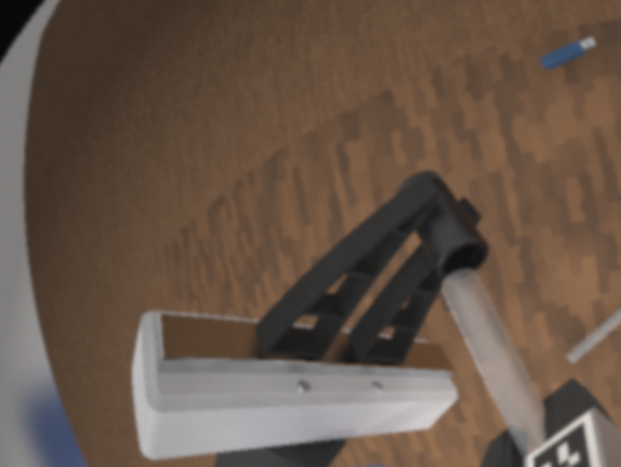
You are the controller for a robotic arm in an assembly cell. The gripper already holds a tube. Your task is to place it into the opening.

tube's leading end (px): (458, 280)
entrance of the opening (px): (464, 260)
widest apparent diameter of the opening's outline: 45 px
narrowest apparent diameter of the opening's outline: 25 px
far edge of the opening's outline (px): (470, 271)
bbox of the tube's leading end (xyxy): [442, 268, 474, 291]
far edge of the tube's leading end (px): (463, 287)
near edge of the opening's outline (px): (457, 249)
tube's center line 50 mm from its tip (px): (535, 435)
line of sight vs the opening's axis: 54.0°
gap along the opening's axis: 2 mm
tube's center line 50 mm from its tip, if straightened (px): (548, 427)
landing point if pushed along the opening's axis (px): (455, 274)

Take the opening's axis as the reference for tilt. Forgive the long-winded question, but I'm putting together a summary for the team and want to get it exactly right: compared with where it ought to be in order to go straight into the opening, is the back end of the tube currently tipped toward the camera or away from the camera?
Away

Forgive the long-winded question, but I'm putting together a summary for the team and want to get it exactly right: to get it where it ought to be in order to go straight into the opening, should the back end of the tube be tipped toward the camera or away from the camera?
Toward

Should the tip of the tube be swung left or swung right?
It should be swung left.

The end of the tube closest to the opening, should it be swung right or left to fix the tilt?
It should be swung left.

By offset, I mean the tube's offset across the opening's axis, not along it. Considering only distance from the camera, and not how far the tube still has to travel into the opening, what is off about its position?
It is too far from the camera

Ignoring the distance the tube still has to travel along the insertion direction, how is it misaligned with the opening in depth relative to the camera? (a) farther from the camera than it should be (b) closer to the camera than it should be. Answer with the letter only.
a

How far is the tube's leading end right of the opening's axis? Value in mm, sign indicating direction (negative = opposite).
-4

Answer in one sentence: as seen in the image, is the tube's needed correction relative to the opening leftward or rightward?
Its needed correction is rightward.
